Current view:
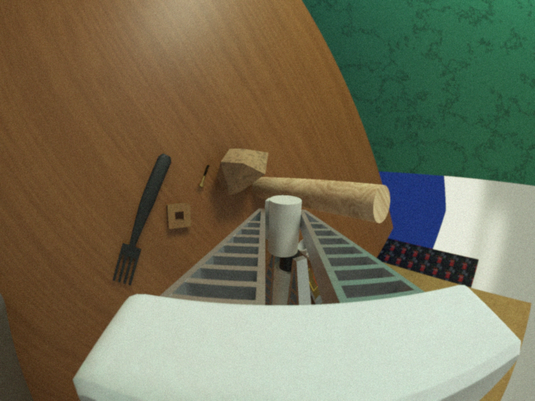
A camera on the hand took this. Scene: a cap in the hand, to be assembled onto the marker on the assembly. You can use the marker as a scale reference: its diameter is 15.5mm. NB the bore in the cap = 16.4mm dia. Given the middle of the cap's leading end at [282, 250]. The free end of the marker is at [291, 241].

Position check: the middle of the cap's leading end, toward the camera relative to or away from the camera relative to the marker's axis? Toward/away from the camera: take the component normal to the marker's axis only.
Toward

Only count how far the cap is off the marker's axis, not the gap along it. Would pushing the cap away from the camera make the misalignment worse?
No

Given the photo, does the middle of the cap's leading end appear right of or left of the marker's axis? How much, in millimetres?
5.3 mm left

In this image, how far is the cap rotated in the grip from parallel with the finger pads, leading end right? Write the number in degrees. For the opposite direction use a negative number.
0
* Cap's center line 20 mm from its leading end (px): [284, 221]
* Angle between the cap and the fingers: 90°

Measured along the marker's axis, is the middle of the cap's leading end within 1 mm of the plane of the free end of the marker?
Yes
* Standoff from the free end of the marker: 0.2 mm
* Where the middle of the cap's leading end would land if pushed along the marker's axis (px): [282, 250]
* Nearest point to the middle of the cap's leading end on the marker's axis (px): [291, 241]
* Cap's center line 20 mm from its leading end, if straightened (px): [284, 221]
